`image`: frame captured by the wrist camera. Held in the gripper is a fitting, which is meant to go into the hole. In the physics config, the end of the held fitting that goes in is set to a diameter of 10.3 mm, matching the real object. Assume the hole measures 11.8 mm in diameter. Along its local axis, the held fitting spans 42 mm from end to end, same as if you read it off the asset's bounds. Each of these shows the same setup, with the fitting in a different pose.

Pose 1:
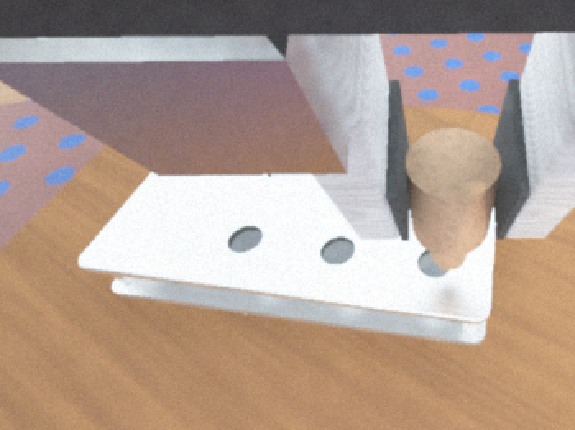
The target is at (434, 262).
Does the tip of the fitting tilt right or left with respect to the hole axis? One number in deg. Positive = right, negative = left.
0

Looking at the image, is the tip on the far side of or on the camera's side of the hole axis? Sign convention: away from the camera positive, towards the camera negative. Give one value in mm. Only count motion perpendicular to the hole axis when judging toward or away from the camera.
-4.7

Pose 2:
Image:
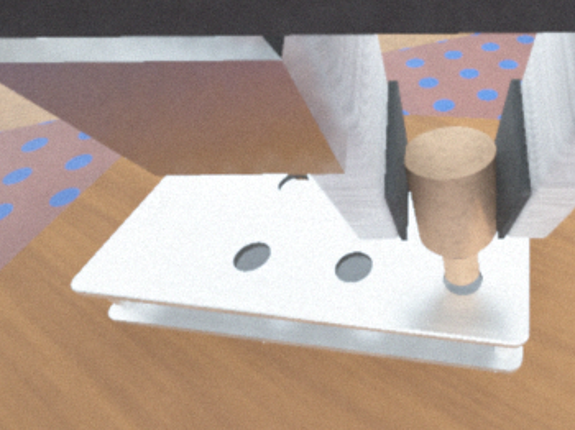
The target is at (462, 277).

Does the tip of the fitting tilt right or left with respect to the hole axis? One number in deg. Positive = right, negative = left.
+4

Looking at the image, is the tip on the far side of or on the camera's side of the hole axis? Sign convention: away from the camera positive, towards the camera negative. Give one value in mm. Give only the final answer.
+0.5

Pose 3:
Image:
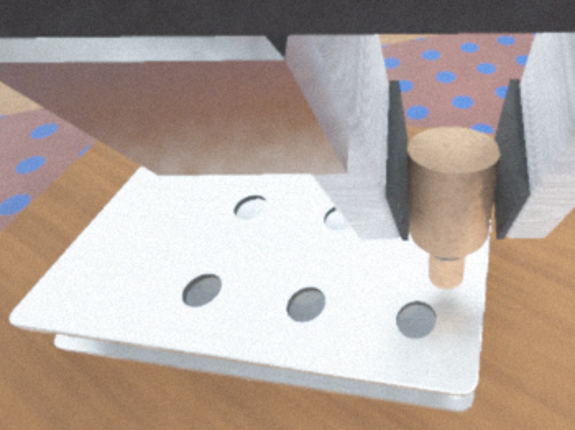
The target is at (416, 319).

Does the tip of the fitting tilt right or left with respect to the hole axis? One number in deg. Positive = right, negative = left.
-3

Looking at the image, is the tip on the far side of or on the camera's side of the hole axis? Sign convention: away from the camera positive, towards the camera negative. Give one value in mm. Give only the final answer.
+8.3

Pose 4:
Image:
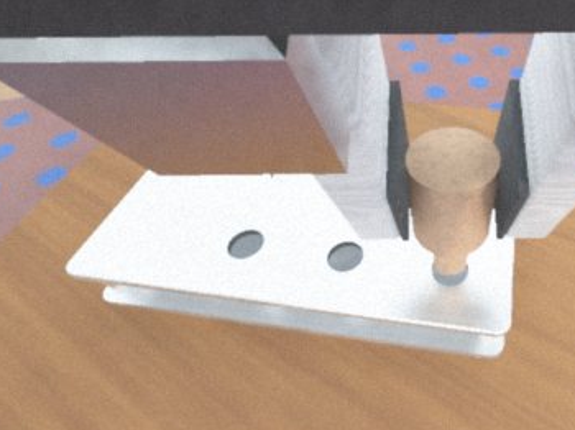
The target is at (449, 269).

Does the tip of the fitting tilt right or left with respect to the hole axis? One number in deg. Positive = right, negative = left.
0

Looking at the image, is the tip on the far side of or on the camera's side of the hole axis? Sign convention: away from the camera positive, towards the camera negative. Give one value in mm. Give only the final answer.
0.0

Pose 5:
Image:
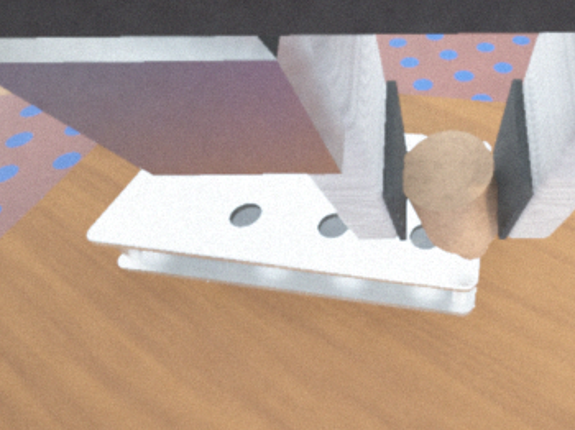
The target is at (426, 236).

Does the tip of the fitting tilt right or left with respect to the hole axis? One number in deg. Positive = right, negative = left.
+11

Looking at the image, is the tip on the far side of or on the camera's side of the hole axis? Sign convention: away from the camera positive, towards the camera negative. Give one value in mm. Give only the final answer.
-11.9
